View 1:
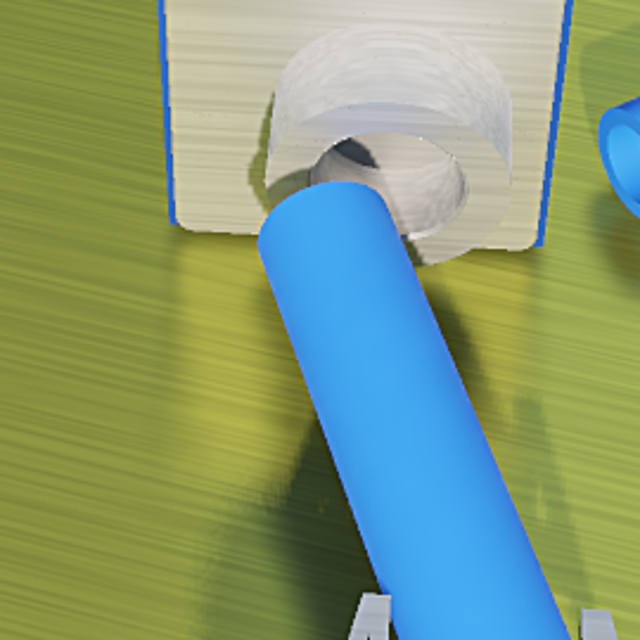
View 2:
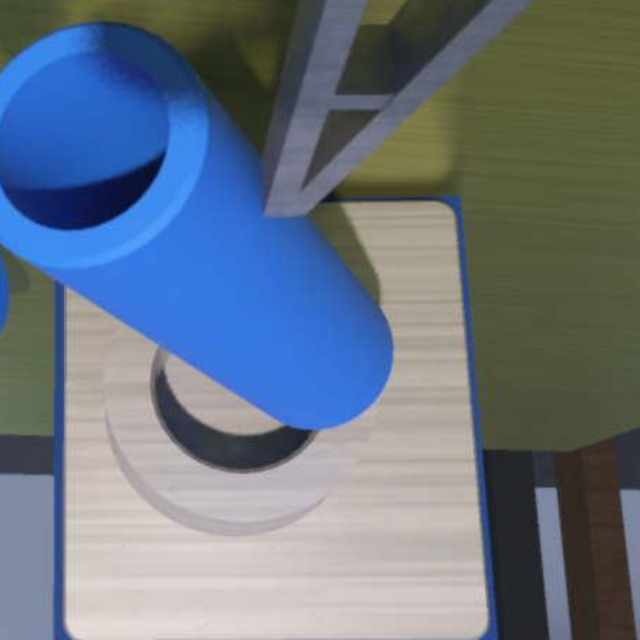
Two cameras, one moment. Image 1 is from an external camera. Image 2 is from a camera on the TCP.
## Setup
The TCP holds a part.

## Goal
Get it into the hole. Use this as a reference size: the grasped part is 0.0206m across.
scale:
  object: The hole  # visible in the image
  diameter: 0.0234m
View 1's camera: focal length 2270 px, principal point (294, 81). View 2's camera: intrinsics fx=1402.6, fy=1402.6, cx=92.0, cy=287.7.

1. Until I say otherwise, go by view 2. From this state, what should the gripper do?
Tilt the part's back end 20 degrees right, pivoting on its tip. Move the part 9.3 mm left and 2.5 mm toward the bottom of the picture. Then guide it straight in.
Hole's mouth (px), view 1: (387, 188)
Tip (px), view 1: (323, 230)
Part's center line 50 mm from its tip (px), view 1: (426, 491)
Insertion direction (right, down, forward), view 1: [0.08, -0.71, 0.70]
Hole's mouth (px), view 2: (240, 383)
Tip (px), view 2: (315, 352)
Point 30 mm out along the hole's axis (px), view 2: (261, 325)
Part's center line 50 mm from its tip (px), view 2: (203, 252)
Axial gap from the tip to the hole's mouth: 7.0 mm
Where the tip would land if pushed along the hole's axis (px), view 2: (308, 364)
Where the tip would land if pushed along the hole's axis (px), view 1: (326, 195)
